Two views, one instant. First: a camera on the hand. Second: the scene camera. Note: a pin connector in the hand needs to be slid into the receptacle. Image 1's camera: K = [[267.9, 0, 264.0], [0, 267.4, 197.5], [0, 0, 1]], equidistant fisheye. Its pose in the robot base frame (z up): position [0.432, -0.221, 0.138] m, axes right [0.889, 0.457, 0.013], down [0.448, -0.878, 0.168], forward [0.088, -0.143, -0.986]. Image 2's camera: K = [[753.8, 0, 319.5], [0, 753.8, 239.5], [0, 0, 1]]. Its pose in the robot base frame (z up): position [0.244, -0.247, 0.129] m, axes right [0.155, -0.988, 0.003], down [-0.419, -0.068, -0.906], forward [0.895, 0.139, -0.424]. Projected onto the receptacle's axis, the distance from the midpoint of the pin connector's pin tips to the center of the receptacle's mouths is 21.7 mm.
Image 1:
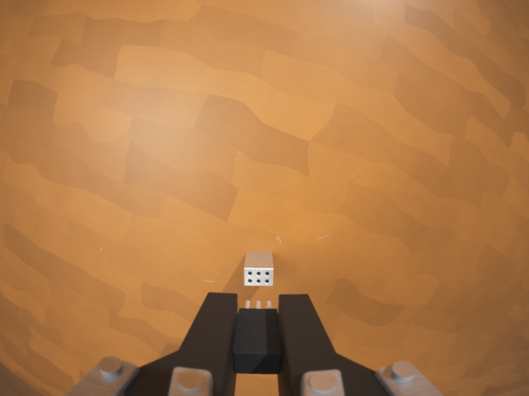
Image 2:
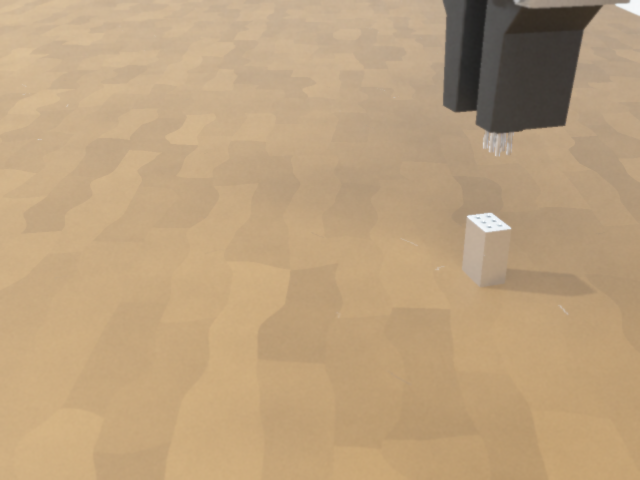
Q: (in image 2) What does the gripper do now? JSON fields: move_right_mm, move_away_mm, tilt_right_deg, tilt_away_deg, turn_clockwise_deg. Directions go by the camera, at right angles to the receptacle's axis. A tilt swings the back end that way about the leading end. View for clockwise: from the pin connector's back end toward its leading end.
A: {"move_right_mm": -0.1, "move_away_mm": -0.1, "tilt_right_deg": 0, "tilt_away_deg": 0, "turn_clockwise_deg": 0}
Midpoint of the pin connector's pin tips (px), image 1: [258, 306]
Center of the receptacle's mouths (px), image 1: [258, 277]
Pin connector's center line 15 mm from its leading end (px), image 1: [257, 333]
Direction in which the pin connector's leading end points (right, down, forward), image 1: [-0.01, -0.17, 0.99]
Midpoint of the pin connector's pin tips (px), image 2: [496, 151]
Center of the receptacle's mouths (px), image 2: [488, 221]
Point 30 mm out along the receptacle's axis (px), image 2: [499, 122]
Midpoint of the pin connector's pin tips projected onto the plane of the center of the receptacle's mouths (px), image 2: [489, 221]
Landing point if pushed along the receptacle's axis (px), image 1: [258, 277]
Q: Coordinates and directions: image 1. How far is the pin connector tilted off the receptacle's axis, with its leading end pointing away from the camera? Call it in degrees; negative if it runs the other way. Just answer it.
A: 0
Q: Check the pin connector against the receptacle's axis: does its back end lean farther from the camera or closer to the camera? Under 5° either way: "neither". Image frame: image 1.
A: neither
